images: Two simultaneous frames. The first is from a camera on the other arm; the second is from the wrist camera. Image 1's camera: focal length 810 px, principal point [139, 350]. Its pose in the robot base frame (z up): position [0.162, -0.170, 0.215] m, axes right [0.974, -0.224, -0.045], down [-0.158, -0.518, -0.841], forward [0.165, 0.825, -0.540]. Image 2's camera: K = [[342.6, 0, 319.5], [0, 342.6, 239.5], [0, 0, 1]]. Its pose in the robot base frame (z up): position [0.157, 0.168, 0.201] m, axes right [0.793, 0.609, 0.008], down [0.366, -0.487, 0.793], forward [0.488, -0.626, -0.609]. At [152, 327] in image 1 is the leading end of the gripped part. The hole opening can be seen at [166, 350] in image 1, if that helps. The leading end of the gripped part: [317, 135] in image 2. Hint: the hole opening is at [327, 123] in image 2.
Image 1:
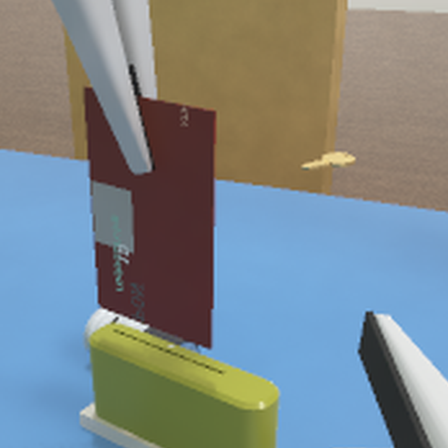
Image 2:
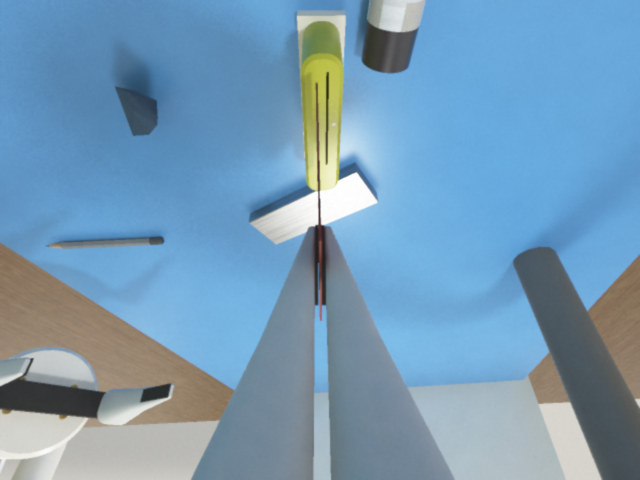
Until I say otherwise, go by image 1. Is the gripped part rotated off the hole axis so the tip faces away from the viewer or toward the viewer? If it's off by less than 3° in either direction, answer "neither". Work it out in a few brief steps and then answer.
If it were straight, the gripped part would be seen about 59° from end-on
It's seen about 59° from end-on
Its back end leans 59 - 59 = 0°
Answer: neither
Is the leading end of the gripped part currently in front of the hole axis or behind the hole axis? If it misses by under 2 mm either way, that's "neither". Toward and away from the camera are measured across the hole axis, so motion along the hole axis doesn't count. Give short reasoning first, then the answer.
Image 1: tip at [152, 327], hole at [166, 350]
Image 2: tip at [317, 135], hole at [327, 123]
Let g be the gap along the axis, d the offset away from image 1's camera, and s the offset to the right in image 1
s ≈ -4.8 mm
In image 1 it looks 9.0 mm out along the axis: 0.84 g + 0.54 d = 9.0
In image 2 it looks 5.0 mm out along the axis: 0.56 g - 0.5 d + 0.67 s = 5.0
Solving: g = 12.4 mm, d = -2.6 mm
Answer: In front
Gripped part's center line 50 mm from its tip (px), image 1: [149, 203]
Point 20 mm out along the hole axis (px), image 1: [164, 306]
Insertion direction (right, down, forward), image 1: [0.04, 0.84, 0.54]
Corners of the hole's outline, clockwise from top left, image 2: [326, 74], [329, 74], [327, 163], [325, 163]
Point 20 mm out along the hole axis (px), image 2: [327, 148]
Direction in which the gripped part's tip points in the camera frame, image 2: [-0.02, -0.80, 0.61]
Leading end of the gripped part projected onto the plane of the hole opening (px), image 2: [317, 120]
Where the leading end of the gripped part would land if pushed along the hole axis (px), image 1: [154, 354]
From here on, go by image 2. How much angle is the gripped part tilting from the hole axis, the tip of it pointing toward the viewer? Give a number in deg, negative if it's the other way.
0
